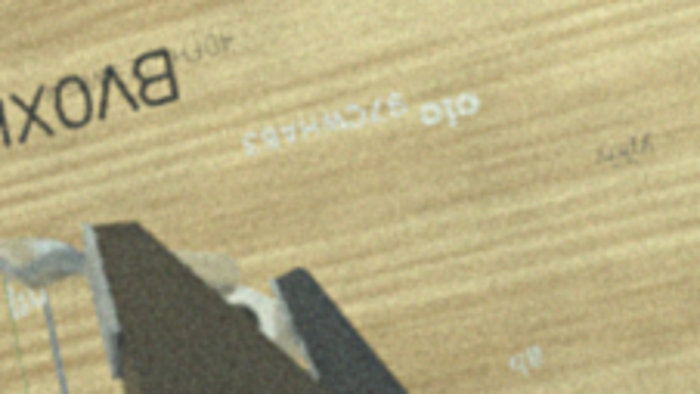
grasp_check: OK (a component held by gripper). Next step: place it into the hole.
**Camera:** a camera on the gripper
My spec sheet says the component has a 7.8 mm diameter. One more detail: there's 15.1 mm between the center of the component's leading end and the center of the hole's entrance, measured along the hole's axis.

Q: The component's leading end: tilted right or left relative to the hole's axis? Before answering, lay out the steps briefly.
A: Leading end at [223, 276]
50 mm back along its center line: [12, 262]
If it were straight, that would be at [145, 243]
The difference has a component of 143.4 px left
At about 7.16 px/mm, that's 143.4 / 7.16 = 20.0 mm
Its tail end leans asin(20.0 / 50) = 24° that way, so its leading end points right
Final answer: right

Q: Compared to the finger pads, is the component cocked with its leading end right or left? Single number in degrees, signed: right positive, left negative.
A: 45

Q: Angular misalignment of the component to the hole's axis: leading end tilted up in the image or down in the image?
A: up

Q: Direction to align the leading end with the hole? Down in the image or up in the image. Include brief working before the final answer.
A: Leading end at [223, 276], hole at [236, 326]
Gap along the axis ≈ 15.1 mm
Pushed straight in, it lands at [240, 283]
Its miss has a component of 43.0 px up in the image
Scale that way ≈ 5.48 px/mm
Offset = 43.0 / 5.48 = 7.8 mm
Final answer: down
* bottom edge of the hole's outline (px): [236, 351]
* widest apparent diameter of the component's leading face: 36 px
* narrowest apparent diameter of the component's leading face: 30 px
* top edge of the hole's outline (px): [235, 301]
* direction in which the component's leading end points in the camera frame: [0.67, 0.07, 0.73]
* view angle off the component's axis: 35°
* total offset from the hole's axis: 7.9 mm
